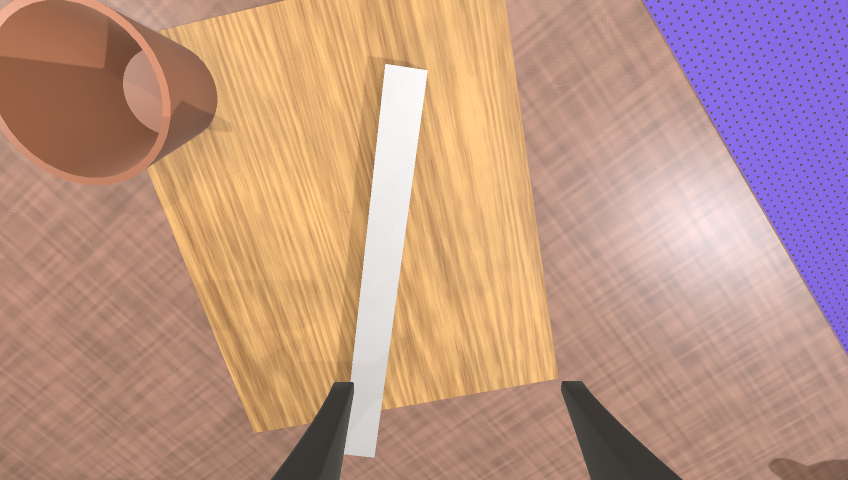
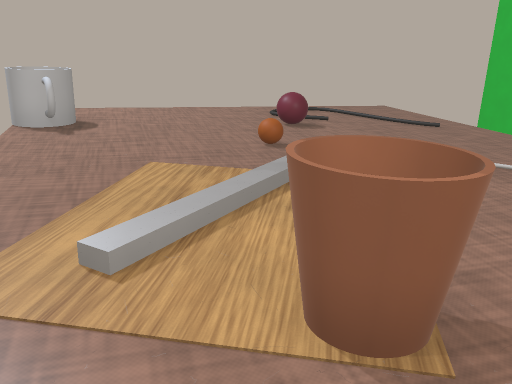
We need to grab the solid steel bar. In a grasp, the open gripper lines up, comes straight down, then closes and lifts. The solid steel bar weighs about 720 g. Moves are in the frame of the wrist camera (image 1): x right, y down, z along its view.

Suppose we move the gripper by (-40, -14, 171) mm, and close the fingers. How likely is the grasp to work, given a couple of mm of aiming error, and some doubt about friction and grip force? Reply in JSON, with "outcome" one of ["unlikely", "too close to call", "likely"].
{"outcome": "likely"}

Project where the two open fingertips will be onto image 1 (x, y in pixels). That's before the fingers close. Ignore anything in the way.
(333, 284) and (425, 283)

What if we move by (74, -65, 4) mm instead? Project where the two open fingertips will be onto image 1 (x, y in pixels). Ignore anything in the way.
(596, 170) and (798, 169)

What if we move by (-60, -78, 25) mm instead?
(194, 143) and (369, 142)
